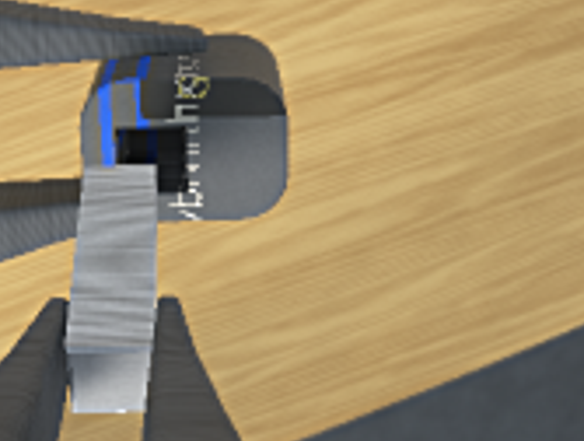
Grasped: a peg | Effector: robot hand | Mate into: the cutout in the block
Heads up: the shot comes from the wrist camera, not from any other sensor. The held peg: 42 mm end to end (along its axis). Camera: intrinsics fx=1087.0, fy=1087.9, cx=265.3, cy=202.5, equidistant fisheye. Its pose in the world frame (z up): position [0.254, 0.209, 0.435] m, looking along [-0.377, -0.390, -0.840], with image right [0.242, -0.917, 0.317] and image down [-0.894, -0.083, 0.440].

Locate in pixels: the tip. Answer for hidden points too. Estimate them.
x=121, y=193
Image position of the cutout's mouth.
x=152, y=161
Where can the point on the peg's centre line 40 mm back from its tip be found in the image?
x=112, y=370
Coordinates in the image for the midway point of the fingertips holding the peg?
x=116, y=324
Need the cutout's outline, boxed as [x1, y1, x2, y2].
[115, 127, 188, 194]
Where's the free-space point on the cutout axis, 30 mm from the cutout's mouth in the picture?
x=140, y=241
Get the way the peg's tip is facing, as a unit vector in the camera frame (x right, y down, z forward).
[-0.08, -0.54, 0.84]
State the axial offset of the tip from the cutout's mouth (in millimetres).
13 mm
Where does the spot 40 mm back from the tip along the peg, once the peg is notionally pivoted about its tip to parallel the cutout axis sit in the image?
x=95, y=326
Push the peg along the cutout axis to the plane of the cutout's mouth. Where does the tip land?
x=128, y=162
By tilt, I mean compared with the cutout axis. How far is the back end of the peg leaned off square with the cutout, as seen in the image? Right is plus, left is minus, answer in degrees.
4.1°
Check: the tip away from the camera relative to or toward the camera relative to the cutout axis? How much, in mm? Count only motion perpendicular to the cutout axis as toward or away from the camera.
away, 1 mm
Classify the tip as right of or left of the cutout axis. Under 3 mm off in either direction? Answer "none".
left
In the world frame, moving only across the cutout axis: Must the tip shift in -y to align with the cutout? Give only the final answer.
yes
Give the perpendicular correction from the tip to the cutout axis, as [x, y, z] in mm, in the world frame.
[1.1, -3.6, 1.1]
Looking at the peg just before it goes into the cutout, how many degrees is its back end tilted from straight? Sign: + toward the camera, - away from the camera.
-8.7°
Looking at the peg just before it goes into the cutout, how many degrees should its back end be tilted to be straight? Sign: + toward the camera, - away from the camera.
+8.7°
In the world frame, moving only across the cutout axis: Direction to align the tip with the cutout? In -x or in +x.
+x
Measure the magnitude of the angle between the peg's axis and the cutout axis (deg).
9.6°
